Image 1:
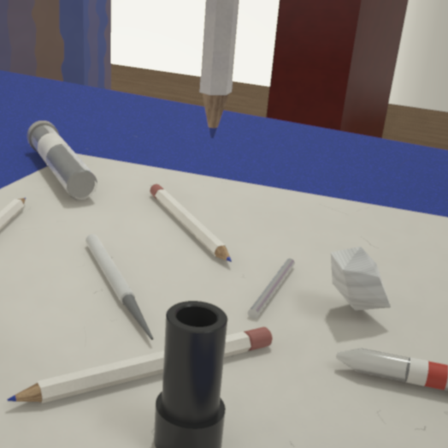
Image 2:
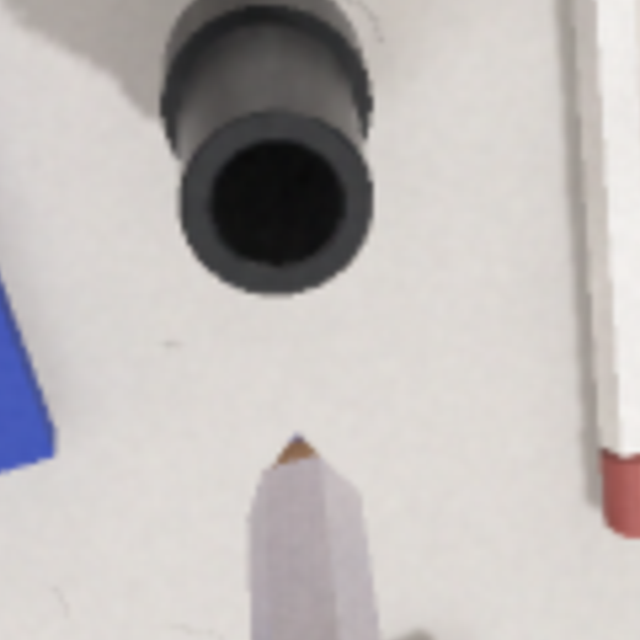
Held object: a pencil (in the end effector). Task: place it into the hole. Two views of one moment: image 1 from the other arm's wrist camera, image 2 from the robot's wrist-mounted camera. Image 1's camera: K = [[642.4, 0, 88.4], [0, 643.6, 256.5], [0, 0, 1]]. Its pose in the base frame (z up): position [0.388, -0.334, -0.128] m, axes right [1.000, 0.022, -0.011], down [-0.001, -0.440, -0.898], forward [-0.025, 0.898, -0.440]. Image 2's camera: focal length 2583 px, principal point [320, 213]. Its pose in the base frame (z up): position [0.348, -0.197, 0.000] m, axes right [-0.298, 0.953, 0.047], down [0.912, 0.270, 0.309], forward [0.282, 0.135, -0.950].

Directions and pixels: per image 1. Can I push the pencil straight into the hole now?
Yes. It's lined up and straight, so push it straight in.
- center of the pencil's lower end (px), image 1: [212, 137]
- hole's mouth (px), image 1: [196, 315]
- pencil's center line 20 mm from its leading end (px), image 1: [218, 58]
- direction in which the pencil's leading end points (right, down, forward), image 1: [0.01, 0.90, 0.44]
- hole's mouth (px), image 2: [276, 205]
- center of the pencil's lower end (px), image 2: [297, 439]
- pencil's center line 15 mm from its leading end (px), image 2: [305, 526]
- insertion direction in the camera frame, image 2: [-0.05, -0.31, 0.95]
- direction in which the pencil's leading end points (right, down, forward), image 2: [-0.04, -0.31, 0.95]
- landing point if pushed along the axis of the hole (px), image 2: [275, 212]
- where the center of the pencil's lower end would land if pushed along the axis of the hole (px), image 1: [199, 315]
